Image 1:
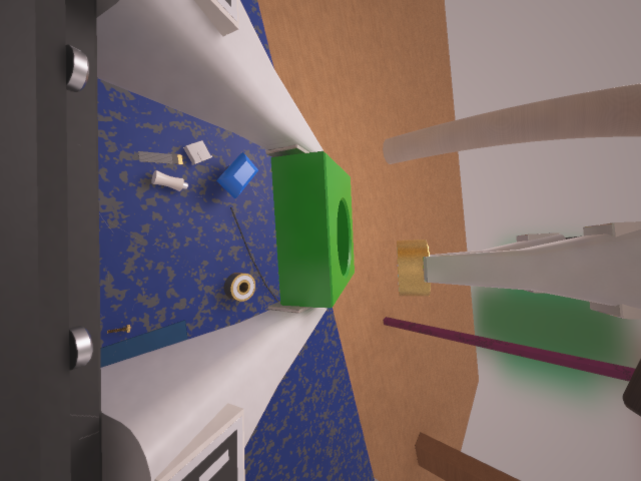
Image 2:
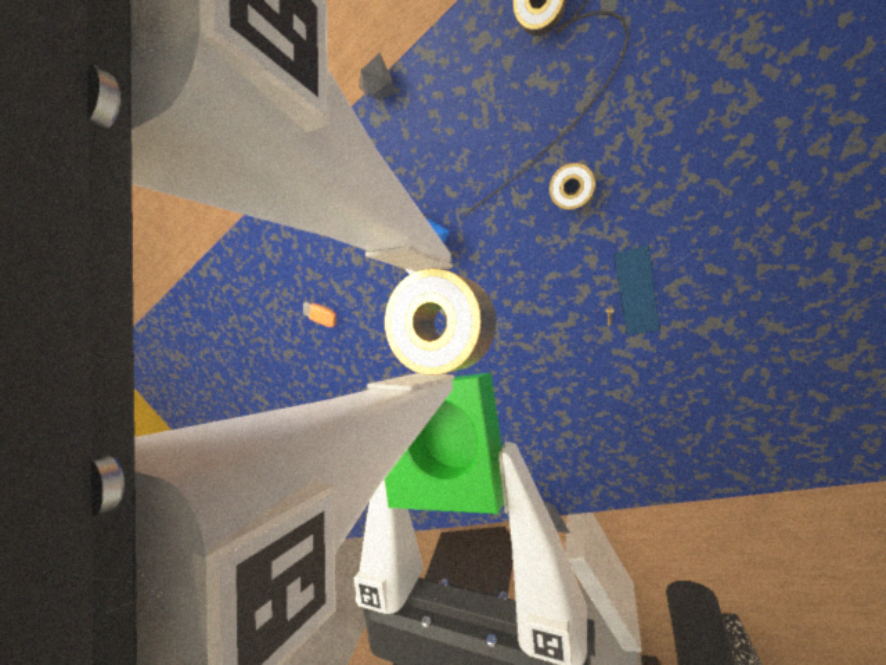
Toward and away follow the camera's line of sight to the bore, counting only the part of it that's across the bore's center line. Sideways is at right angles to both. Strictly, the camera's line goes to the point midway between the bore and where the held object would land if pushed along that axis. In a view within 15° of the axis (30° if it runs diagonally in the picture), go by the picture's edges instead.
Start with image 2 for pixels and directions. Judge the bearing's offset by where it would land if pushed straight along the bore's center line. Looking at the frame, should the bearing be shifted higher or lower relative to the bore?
Lower
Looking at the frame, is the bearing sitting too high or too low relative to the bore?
Too high
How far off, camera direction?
33.0 mm too close to the camera.
